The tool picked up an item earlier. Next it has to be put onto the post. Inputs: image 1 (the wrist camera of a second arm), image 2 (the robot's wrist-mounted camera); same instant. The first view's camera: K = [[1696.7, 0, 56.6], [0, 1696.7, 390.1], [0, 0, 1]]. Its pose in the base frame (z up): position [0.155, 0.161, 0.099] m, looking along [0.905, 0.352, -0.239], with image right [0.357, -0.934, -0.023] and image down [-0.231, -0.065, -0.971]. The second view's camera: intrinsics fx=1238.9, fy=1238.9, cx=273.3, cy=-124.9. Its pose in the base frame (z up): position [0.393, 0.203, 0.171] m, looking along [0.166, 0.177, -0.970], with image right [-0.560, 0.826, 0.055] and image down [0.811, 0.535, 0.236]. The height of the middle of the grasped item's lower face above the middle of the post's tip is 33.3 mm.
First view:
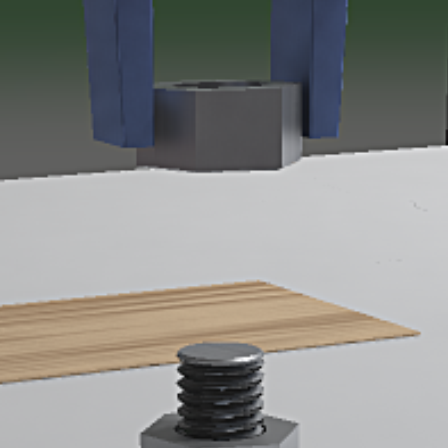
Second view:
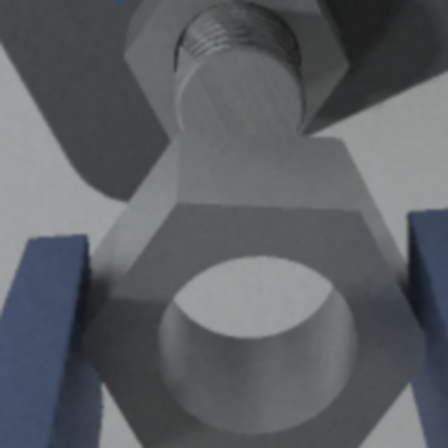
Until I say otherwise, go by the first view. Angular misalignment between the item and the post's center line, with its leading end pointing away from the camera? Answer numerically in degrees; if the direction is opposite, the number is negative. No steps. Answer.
0.0

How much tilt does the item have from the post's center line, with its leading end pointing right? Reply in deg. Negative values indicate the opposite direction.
-0.1

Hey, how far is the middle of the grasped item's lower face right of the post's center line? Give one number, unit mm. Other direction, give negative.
-0.1

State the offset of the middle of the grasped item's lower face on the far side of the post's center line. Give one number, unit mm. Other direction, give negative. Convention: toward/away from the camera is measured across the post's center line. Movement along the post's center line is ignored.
0.2

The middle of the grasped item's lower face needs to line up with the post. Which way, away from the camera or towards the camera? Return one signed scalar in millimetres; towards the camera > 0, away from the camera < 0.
0.2
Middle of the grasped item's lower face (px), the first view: [219, 163]
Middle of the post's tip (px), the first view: [220, 350]
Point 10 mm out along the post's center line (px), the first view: [220, 295]
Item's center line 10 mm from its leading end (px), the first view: [219, 105]
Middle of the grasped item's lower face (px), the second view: [251, 259]
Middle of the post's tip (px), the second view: [240, 107]
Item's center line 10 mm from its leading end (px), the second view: [255, 321]
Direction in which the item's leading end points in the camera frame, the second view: [-0.05, -0.24, 0.97]
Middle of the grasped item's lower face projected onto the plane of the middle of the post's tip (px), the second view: [240, 109]
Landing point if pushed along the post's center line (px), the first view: [219, 350]

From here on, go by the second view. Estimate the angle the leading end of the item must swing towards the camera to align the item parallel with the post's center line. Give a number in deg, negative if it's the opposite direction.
0.0
